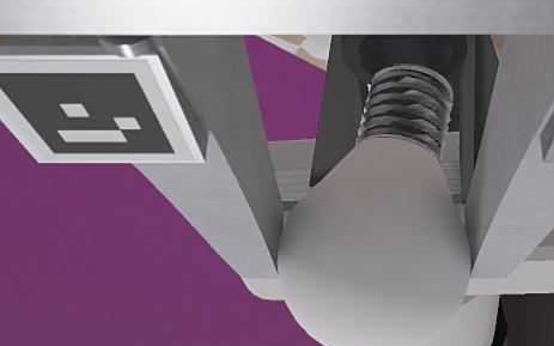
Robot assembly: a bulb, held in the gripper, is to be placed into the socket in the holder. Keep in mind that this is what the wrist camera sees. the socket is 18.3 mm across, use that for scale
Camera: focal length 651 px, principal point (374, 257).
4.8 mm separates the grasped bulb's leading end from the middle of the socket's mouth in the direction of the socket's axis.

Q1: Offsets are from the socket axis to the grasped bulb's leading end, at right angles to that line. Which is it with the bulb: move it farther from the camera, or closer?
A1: Move it closer to the camera, 4.3 mm.
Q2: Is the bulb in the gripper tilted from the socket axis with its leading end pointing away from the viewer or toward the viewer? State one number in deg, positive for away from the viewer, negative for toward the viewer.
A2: 2
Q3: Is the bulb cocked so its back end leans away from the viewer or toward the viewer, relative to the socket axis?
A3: Toward
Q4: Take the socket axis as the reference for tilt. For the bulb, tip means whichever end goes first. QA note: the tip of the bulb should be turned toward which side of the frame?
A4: Left
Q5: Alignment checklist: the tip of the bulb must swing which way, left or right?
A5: left
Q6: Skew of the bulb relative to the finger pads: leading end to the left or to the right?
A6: Right
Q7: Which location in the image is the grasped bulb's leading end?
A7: (412, 89)
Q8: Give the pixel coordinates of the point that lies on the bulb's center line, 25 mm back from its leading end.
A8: (387, 200)
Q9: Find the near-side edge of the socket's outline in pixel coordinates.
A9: (403, 22)
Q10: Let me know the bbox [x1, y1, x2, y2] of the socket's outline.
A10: [357, 22, 451, 83]
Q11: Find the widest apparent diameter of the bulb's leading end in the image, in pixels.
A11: 78 px
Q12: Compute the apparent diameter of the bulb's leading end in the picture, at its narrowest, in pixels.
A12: 47 px
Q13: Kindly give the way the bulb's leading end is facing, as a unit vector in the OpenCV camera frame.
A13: [0.20, -0.91, 0.36]
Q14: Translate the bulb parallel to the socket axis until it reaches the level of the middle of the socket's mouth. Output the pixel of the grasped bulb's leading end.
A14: (412, 68)
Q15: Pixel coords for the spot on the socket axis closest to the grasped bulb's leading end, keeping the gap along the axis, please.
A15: (404, 76)
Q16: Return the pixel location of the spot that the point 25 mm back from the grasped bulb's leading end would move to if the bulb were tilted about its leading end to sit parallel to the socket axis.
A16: (414, 203)
